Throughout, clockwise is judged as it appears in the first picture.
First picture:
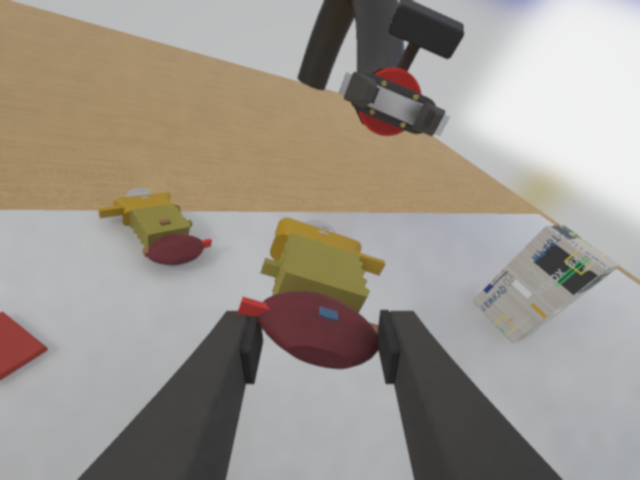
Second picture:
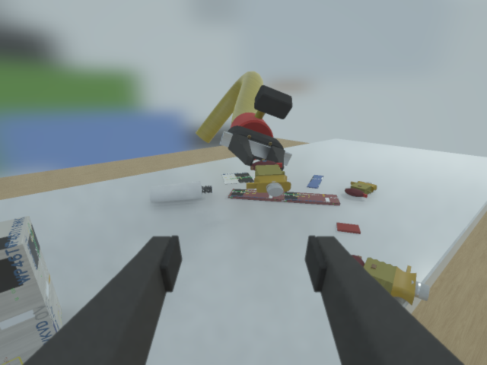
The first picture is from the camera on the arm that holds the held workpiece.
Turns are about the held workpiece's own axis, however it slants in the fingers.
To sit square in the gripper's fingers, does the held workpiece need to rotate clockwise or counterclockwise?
Counterclockwise
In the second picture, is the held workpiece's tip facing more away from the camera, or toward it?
Toward
